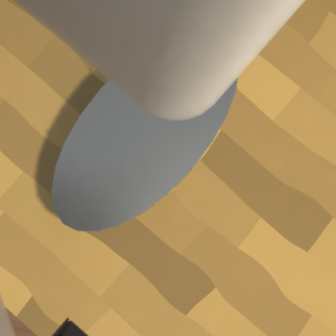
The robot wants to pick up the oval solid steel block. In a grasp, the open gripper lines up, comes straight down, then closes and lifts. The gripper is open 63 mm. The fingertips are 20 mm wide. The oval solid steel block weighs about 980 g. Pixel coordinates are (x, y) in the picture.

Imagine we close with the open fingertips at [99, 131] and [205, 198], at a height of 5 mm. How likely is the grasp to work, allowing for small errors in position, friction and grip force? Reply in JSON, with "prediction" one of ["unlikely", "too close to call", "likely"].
{"prediction": "unlikely"}
